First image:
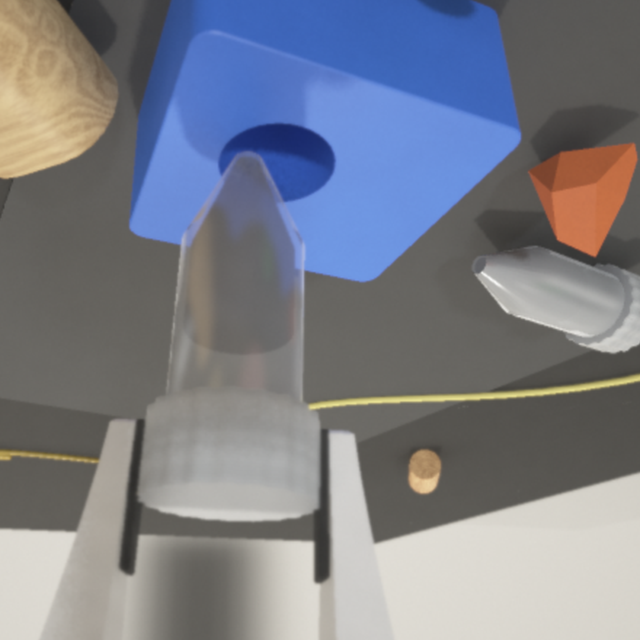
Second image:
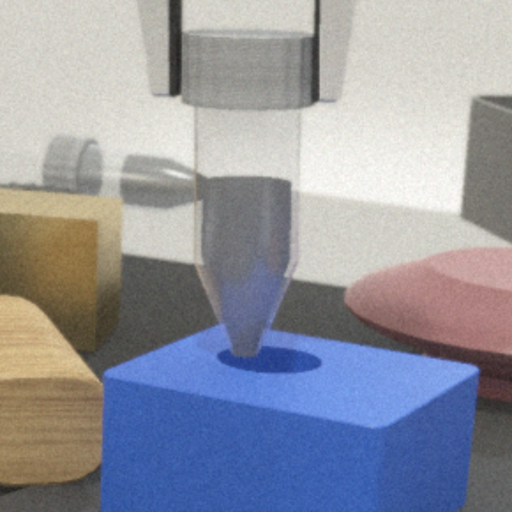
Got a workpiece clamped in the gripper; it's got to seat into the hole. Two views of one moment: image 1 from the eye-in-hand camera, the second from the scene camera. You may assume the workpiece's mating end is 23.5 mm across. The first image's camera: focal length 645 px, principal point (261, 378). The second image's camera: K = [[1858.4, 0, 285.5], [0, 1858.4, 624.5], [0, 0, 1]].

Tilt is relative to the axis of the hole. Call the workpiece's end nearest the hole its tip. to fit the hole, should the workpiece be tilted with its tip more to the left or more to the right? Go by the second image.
left

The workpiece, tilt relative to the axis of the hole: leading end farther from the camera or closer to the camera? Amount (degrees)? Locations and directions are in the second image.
Closer, 1°

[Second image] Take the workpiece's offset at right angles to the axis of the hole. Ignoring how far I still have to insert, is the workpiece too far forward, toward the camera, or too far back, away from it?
It's too far back.
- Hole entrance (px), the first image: (276, 166)
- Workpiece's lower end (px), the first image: (248, 161)
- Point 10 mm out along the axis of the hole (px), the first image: (277, 206)
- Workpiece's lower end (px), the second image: (244, 354)
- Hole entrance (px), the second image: (269, 359)
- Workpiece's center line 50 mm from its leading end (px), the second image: (247, 129)
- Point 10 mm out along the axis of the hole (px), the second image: (272, 316)
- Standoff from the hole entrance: 0.3 mm
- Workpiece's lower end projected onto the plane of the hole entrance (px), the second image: (244, 355)
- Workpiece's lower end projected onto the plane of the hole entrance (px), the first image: (248, 160)

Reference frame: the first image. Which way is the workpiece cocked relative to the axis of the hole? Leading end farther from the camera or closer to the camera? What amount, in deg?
Farther, 1°
